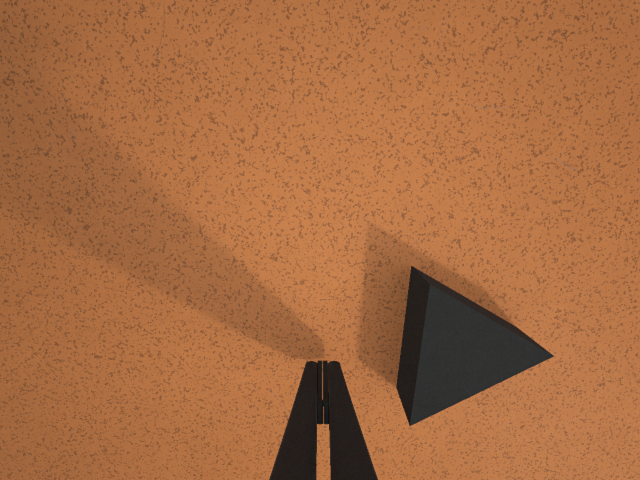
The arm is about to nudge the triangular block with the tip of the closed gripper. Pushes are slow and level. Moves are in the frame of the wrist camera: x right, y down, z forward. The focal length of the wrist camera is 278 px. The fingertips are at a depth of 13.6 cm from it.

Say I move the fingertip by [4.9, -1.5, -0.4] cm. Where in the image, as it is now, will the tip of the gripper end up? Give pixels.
[425, 340]

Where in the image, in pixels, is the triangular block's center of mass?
[451, 342]

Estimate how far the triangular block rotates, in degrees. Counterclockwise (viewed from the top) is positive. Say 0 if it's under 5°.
0
